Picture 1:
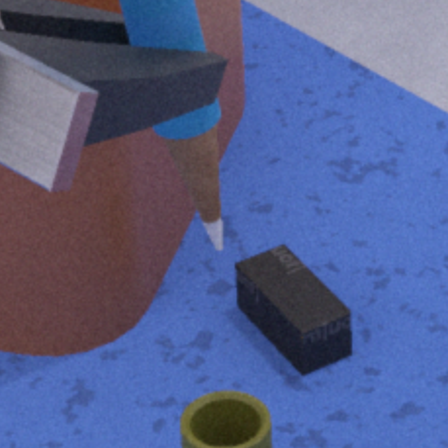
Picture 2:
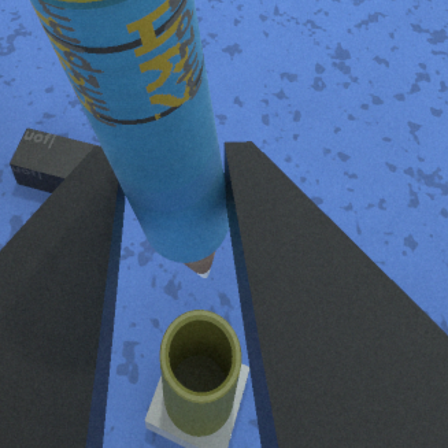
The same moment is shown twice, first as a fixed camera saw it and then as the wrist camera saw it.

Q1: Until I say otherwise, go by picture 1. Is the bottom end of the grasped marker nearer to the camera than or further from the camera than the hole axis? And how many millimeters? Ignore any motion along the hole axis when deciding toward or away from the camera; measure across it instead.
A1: 0.7 mm further
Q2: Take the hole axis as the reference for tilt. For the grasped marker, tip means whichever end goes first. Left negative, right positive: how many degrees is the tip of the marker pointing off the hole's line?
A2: 8°
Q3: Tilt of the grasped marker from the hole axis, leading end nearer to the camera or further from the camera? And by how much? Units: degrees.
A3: 1° nearer
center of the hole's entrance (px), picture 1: (225,419)
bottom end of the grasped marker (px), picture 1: (219,248)
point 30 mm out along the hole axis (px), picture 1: (219,326)
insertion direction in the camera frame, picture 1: [0.01, 0.78, 0.63]
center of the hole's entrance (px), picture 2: (200,353)
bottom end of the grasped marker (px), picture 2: (204,274)
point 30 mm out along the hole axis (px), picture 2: (202,316)
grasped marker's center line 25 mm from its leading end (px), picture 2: (193,237)
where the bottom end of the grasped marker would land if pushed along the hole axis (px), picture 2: (201,348)
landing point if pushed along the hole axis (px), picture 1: (229,417)
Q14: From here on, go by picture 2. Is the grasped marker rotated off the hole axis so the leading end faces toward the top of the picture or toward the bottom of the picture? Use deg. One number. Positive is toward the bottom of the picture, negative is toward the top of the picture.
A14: -6
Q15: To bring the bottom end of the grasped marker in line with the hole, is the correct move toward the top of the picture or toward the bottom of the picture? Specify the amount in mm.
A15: 1.3 mm down
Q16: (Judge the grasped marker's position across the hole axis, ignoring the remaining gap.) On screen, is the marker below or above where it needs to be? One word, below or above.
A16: above
